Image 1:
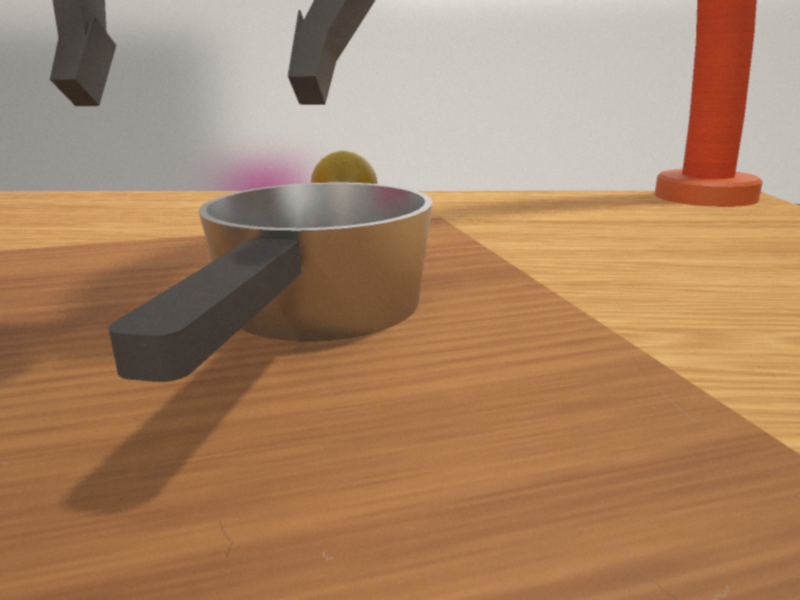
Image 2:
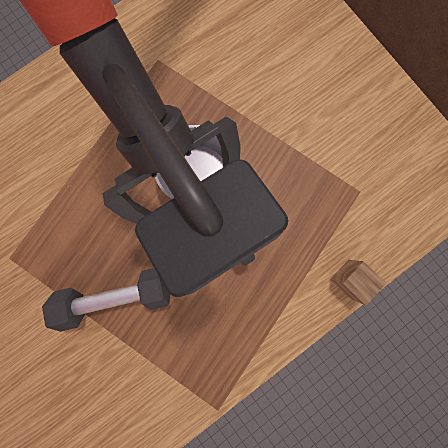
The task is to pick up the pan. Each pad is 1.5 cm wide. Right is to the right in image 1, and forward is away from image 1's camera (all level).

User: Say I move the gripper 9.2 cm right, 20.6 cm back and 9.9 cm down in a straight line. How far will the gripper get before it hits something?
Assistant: About 20.8 cm
